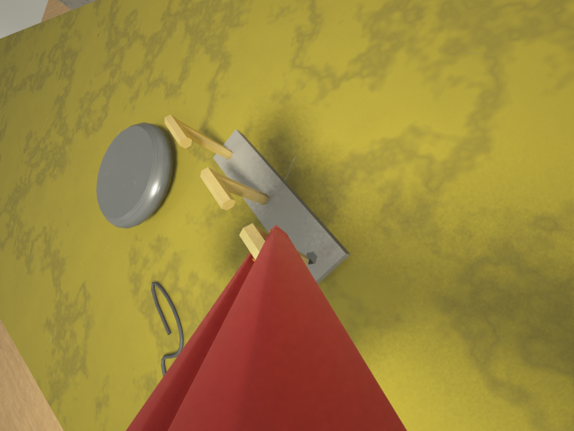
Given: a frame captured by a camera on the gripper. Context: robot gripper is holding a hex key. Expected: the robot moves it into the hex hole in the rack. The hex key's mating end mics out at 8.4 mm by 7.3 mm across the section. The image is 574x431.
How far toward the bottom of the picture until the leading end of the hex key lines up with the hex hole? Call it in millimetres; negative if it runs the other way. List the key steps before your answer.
Tip at [303, 261], hex hole at [310, 257]
Gap along the axis ≈ 8.3 mm
Pushed straight in, it lands at [308, 261]
Its miss has a component of 3.6 px toward the bottom of the picture
Scale that way ≈ 1.54 px/mm
Offset = 3.6 / 1.54 = 2.3 mm
=> -2.3
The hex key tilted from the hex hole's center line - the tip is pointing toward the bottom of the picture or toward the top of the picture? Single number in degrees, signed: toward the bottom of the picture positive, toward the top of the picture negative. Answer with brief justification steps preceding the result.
Tip at [303, 261]
50 mm back along its center line: [270, 245]
If it were straight, that would be at [257, 260]
The difference has a component of 14.8 px toward the top of the picture
At about 2.19 px/mm, that's 14.8 / 2.19 = 6.8 mm
Its back end leans asin(6.8 / 50) = 8° that way, so its tip points toward the bottom of the picture
=> 8
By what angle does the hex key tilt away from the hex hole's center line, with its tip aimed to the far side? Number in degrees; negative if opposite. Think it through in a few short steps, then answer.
Tip at [303, 261]
50 mm back along its center line: [270, 245]
If it were straight, that would be at [257, 260]
The difference has a component of 10.7 px to the near side
At about 1.81 px/mm, that's 10.7 / 1.81 = 5.9 mm
Its back end leans asin(5.9 / 50) = 7° that way, so its tip points to the far side
=> 7
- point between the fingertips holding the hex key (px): [268, 241]
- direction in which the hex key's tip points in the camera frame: [0.36, 0.30, 0.88]
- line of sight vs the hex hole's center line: 23°
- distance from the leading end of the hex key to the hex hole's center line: 2.9 mm
